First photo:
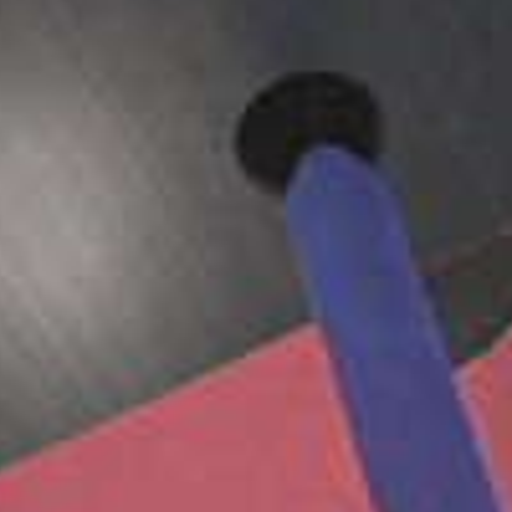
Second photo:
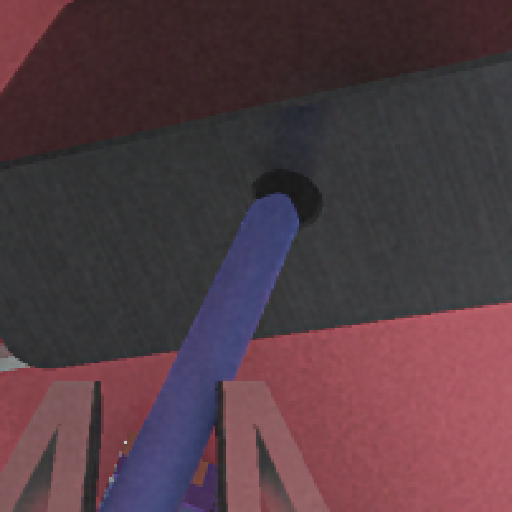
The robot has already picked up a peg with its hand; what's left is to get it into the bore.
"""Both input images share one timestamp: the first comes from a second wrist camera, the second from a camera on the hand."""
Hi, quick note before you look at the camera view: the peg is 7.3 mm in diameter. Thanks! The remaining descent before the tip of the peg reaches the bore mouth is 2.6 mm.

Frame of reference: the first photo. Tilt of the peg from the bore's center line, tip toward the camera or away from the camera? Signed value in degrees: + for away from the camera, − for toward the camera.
-5

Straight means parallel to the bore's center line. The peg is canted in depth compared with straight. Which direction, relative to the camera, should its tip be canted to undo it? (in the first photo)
Away from the camera

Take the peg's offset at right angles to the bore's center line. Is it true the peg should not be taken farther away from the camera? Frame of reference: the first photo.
Yes

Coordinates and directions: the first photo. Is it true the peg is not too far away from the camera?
No

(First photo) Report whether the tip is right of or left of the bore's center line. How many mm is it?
right, 0.3 mm

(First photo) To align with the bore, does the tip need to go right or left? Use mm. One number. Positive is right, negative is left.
-0.3

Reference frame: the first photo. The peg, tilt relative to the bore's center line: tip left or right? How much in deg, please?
left, 2 degrees
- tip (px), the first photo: [323, 166]
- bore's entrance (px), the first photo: [311, 136]
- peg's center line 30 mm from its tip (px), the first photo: [421, 464]
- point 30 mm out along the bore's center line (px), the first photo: [381, 402]
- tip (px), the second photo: [280, 204]
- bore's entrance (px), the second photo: [285, 200]
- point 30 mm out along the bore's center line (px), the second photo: [244, 332]
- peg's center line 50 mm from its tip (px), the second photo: [179, 426]
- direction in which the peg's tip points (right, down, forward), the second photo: [0.28, -0.43, 0.86]
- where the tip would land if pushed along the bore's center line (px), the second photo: [283, 194]
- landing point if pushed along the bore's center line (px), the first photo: [318, 146]

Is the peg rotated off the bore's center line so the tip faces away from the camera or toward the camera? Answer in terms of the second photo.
away

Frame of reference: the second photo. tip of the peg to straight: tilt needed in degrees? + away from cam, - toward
-4°
